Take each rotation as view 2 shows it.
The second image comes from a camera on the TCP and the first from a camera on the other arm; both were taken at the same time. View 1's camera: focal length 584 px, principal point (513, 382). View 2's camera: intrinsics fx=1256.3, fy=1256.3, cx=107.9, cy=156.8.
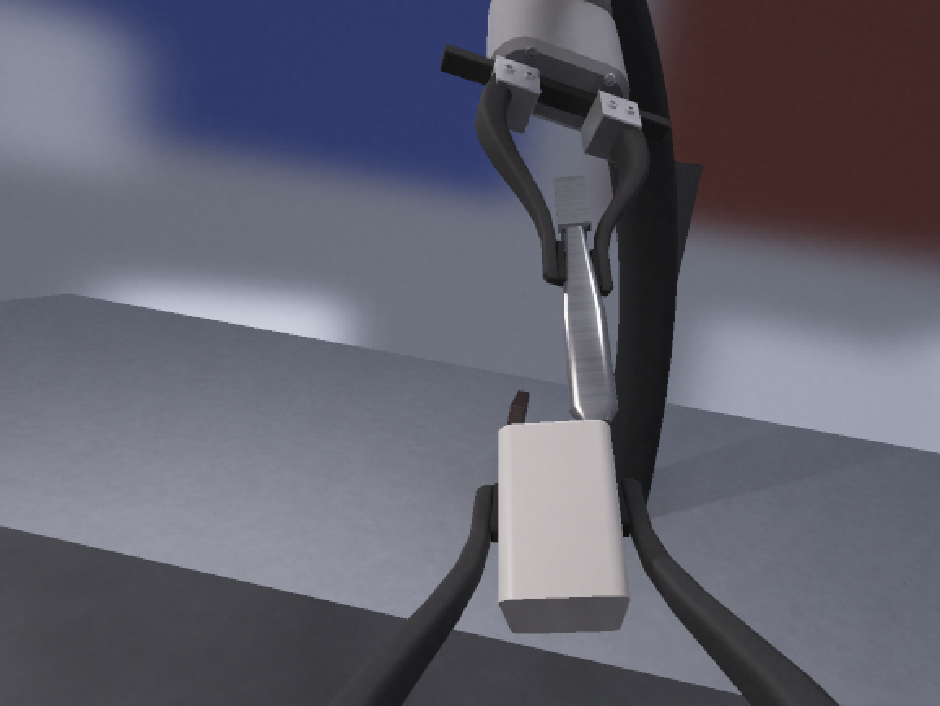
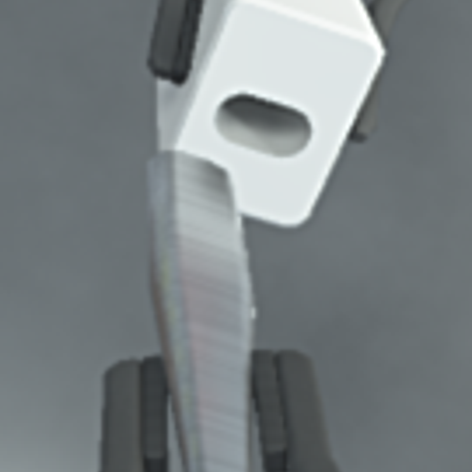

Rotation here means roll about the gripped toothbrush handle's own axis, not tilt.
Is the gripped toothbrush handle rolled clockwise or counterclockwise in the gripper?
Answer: clockwise
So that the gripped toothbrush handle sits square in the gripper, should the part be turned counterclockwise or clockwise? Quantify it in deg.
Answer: 25 deg counterclockwise
